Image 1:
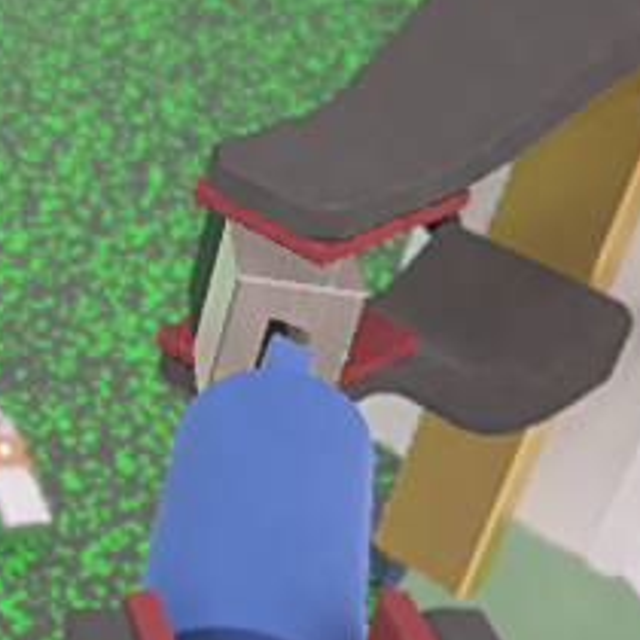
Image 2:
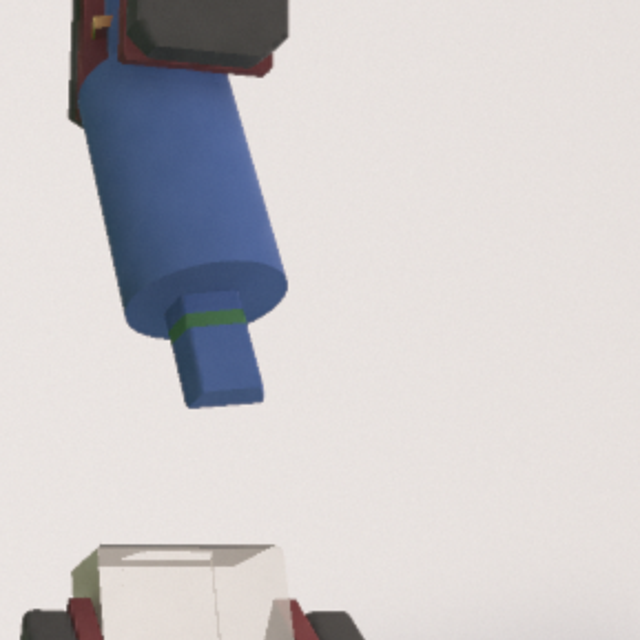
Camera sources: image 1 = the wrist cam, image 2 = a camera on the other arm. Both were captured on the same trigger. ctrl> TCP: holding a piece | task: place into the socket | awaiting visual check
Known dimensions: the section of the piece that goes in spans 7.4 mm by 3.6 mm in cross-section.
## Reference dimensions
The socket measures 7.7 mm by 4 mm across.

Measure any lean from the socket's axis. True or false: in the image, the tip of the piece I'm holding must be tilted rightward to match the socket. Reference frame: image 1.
False
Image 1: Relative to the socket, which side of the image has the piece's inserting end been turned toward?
Right
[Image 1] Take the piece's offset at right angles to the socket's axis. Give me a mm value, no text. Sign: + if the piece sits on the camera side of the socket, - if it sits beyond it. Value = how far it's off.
8.3
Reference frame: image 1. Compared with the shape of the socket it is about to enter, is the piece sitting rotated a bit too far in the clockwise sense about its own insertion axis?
Yes
